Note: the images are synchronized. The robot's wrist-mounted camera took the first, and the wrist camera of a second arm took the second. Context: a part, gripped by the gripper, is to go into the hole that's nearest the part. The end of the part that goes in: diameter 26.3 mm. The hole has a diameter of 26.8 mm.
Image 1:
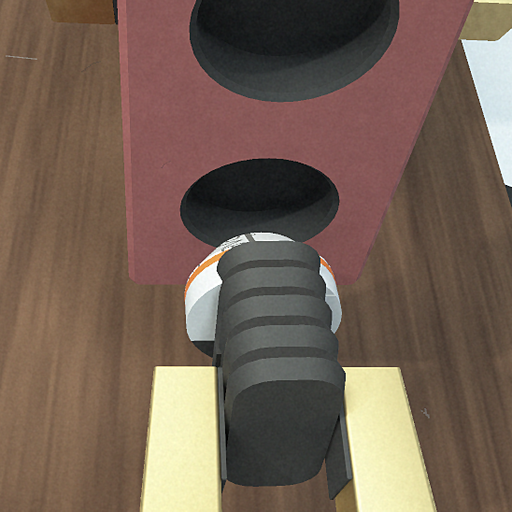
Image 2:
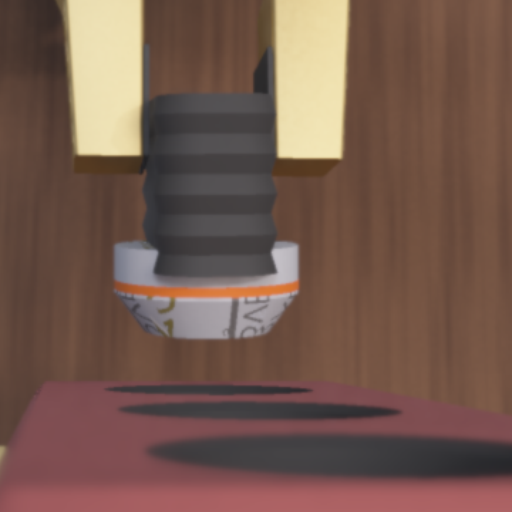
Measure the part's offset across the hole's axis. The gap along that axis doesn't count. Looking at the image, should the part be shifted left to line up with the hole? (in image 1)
No
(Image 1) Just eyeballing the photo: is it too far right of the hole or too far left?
It's too far left.
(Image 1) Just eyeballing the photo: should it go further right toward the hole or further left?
It should go further right.
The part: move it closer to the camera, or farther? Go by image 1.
Closer
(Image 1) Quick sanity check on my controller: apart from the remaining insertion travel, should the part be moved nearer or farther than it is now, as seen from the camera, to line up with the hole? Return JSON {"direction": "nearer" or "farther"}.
{"direction": "nearer"}
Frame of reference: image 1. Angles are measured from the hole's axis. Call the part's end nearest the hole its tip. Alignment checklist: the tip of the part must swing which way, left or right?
right
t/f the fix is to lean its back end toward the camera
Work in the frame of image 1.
false
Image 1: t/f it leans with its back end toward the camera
true
